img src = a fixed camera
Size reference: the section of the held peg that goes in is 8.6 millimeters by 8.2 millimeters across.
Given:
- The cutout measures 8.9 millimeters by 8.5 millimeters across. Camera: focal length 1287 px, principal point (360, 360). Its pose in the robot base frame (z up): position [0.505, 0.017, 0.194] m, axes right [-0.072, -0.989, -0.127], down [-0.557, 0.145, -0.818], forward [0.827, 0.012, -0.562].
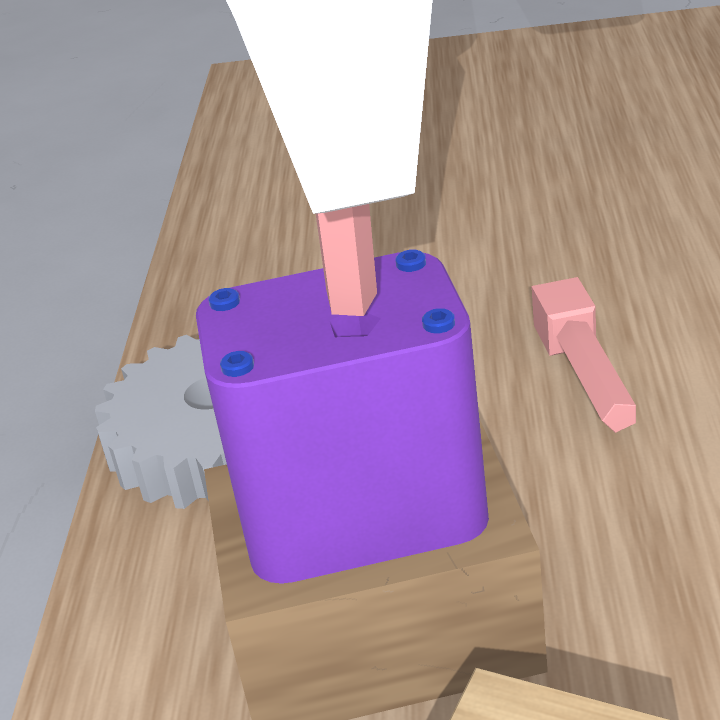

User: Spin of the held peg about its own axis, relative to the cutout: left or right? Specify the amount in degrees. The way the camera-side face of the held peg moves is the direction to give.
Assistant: left, 2°

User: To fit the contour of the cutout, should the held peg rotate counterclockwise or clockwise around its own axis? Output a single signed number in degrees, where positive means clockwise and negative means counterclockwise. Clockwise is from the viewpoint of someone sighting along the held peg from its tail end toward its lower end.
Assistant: -2

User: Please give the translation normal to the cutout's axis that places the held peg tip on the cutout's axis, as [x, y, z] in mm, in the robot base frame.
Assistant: [0.9, 0.1, 0.0]

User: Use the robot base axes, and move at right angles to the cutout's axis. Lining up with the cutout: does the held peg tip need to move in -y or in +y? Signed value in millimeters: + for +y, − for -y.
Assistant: 0

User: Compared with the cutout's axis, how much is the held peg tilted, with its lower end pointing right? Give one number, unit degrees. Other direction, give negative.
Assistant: -1

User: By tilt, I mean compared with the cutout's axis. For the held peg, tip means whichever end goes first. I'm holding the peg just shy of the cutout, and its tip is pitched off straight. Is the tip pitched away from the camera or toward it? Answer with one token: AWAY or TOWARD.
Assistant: AWAY

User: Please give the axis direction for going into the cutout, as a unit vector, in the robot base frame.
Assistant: [0.00, 0.00, -1.00]

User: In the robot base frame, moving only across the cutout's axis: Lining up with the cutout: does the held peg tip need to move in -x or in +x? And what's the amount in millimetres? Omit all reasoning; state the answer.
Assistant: +x, 1 mm

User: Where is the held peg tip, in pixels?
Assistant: (350, 298)

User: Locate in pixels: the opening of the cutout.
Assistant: (353, 324)

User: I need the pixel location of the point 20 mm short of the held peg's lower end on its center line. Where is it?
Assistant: (341, 216)

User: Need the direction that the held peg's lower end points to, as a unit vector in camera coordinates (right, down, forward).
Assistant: [0.07, 0.59, 0.80]

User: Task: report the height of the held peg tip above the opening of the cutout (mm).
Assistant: 6 mm

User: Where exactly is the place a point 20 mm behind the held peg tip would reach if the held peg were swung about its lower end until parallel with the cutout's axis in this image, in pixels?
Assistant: (333, 191)

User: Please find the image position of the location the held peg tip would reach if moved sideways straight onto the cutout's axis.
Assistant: (349, 295)
